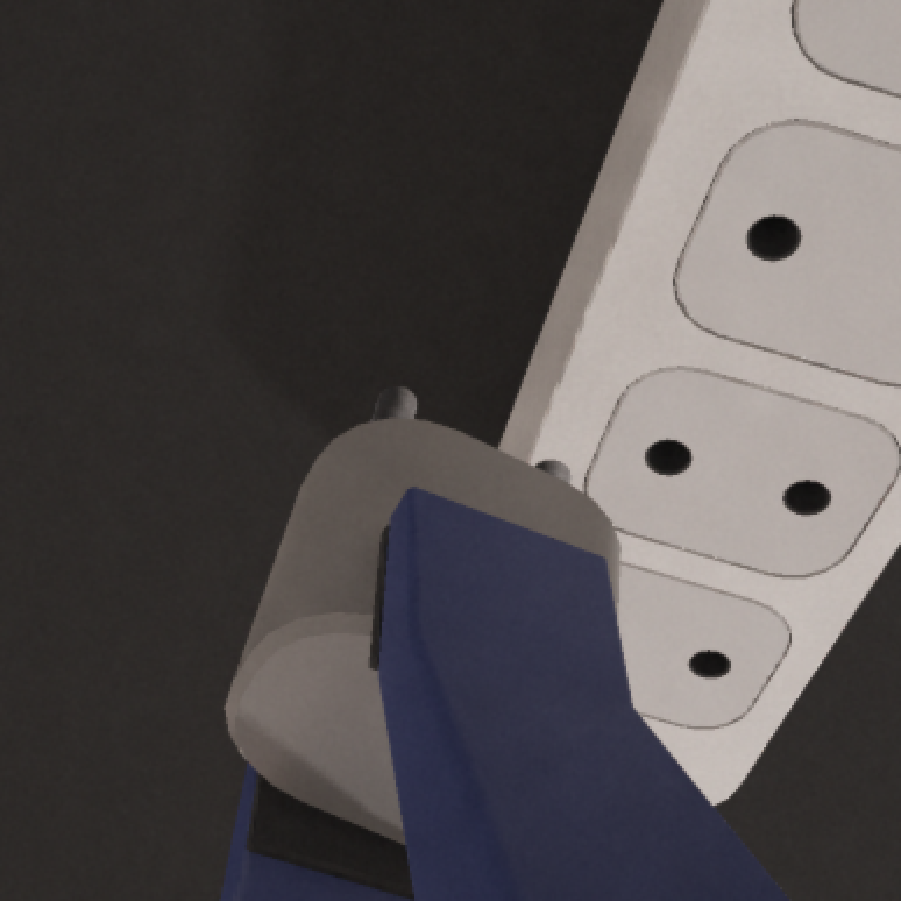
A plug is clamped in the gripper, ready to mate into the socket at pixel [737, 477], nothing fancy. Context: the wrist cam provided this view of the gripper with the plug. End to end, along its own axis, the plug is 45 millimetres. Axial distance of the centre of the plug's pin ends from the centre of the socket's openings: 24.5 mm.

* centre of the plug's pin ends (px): (475, 436)
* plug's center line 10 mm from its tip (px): (464, 493)
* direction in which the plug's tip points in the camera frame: [0.15, -0.58, 0.80]
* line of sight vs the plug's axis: 37 degrees
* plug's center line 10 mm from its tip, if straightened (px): (463, 496)
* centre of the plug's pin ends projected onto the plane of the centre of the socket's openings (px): (500, 312)
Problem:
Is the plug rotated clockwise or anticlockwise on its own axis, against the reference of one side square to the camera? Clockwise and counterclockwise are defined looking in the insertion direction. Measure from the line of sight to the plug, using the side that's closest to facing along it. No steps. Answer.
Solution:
clockwise
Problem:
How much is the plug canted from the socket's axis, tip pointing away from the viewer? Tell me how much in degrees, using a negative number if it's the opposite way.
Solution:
2
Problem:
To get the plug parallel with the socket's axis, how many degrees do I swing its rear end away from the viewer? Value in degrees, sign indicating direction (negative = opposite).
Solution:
2
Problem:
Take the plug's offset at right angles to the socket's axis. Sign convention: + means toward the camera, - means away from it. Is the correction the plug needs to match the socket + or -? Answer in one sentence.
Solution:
The correction is -.
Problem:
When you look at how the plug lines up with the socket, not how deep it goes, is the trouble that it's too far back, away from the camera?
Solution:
No
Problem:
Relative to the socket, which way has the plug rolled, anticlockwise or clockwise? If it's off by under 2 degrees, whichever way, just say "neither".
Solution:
clockwise
